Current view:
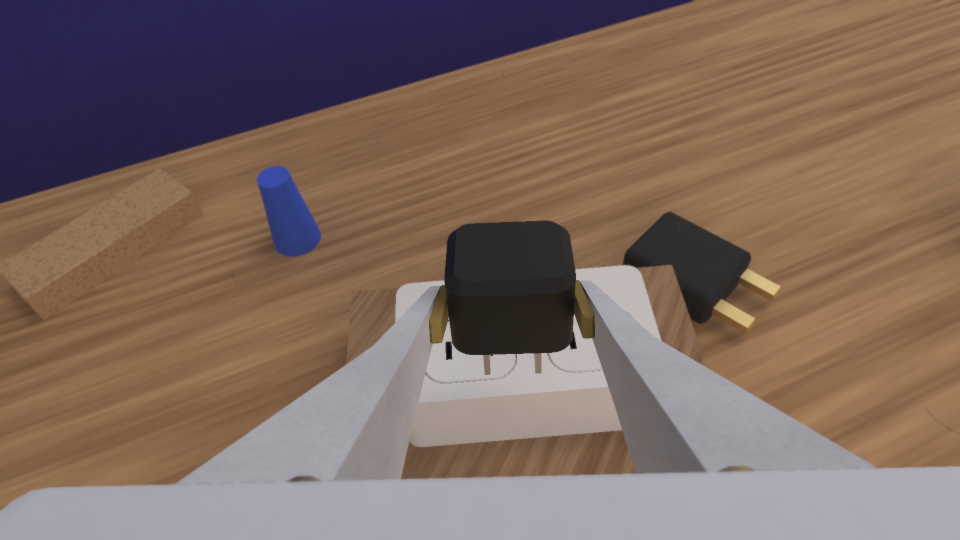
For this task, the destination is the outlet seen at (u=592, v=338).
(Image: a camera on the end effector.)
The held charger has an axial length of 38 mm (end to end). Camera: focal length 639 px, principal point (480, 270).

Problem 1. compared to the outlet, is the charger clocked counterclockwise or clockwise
clockwise

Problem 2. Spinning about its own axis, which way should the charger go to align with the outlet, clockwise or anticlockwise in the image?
It should go anticlockwise.

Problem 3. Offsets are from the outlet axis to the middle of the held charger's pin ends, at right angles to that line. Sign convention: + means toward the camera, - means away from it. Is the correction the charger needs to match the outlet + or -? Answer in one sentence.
The correction is -.

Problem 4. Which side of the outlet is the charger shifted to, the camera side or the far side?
The camera side, 30 mm.

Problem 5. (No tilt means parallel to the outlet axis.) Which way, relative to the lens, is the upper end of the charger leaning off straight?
Away from the lens

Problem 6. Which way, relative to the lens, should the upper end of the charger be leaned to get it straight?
Toward the lens

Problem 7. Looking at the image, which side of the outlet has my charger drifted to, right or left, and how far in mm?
Left, 22 mm

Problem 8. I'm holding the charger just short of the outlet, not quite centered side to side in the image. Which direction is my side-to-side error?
Leftward.
